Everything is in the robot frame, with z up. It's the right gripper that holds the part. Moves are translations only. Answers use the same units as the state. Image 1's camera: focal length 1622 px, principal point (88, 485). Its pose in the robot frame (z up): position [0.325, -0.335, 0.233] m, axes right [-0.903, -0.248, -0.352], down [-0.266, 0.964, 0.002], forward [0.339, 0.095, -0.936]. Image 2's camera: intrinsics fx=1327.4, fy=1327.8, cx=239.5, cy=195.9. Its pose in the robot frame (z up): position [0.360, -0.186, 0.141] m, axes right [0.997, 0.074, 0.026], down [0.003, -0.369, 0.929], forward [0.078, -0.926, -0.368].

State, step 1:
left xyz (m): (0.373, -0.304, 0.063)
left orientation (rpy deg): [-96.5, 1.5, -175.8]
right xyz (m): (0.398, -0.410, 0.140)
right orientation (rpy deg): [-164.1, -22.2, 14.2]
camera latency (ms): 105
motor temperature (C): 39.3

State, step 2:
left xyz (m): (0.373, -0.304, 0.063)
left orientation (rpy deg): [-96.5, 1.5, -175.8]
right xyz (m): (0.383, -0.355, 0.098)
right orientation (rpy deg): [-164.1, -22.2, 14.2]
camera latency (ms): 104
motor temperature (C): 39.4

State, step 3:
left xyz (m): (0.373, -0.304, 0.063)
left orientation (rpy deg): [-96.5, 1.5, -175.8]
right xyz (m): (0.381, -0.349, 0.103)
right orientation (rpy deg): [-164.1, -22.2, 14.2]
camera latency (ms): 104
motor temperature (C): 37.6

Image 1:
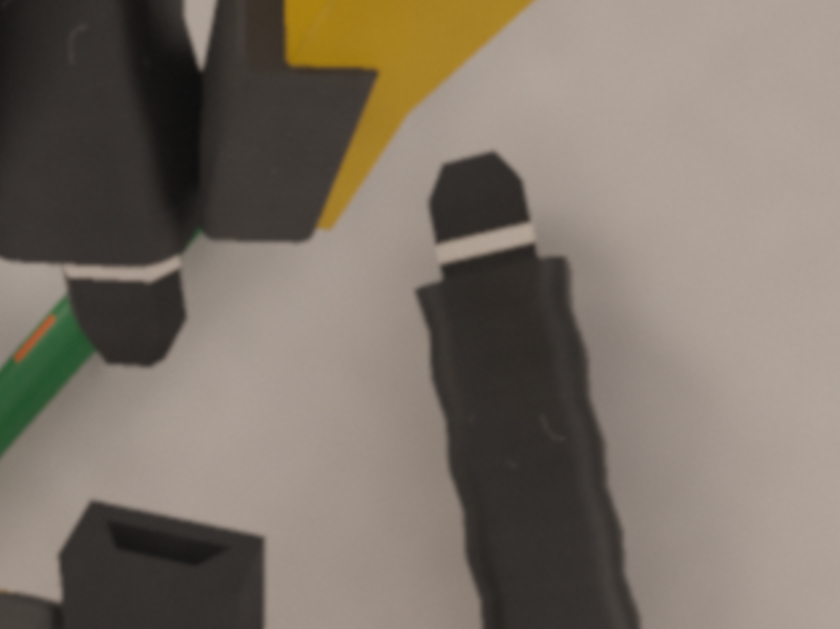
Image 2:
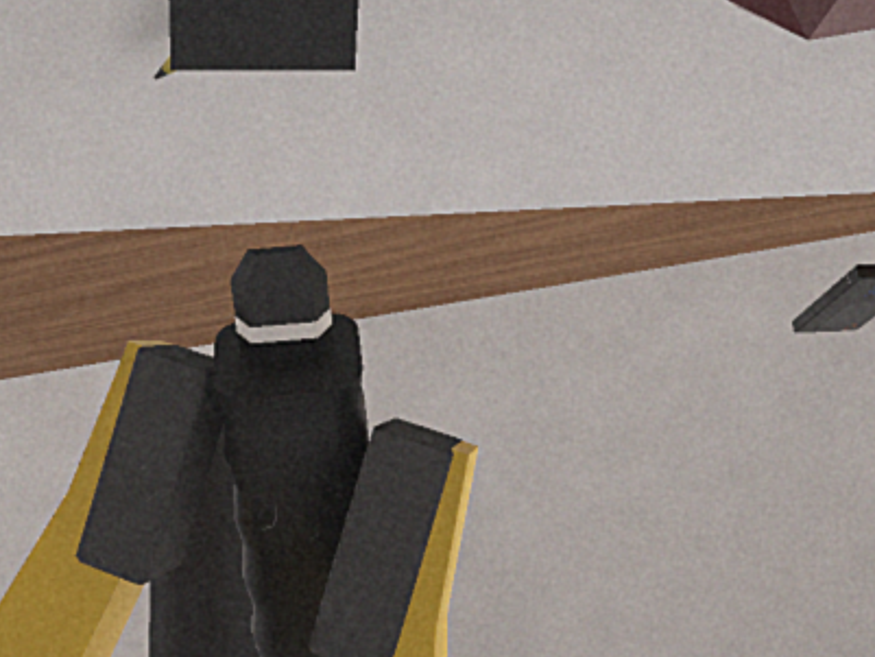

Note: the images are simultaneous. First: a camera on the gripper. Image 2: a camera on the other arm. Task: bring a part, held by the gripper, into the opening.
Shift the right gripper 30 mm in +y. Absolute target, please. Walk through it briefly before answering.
Now at (0.381, -0.349, 0.103)
Move by (0.000, 0.030, 0.000)
x: 0.381 + 0.000 = 0.381
y: -0.349 + 0.030 = -0.319
z: 0.103 + 0.000 = 0.103
=> (0.381, -0.319, 0.103)
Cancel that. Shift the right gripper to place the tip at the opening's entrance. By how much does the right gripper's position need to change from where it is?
(-0.002, 0.018, -0.017)
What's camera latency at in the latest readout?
104 ms
